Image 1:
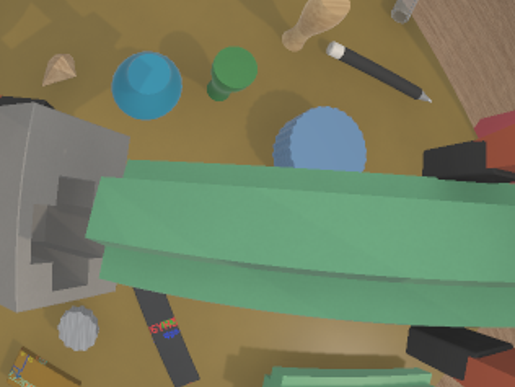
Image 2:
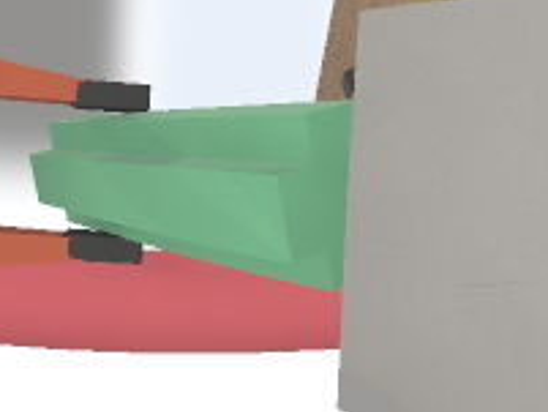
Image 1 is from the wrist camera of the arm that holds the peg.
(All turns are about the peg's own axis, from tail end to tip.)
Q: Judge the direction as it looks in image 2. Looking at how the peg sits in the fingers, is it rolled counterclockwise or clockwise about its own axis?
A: Counterclockwise
